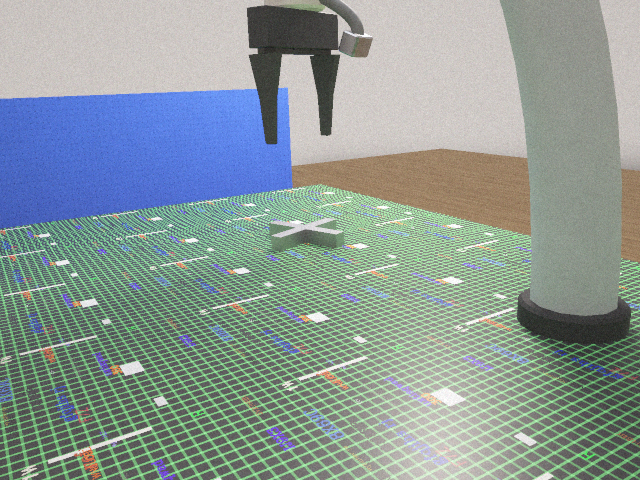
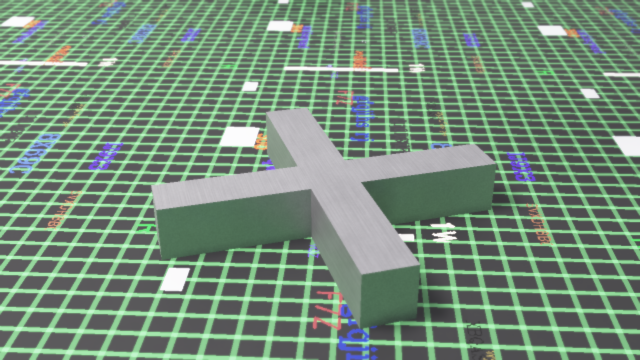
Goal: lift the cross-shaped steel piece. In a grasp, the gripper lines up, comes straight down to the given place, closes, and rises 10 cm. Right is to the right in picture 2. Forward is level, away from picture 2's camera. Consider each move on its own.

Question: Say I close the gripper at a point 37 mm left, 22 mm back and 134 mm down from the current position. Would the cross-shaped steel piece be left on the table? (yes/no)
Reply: no

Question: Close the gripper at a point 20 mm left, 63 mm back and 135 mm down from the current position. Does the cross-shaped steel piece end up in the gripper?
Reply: Yes.
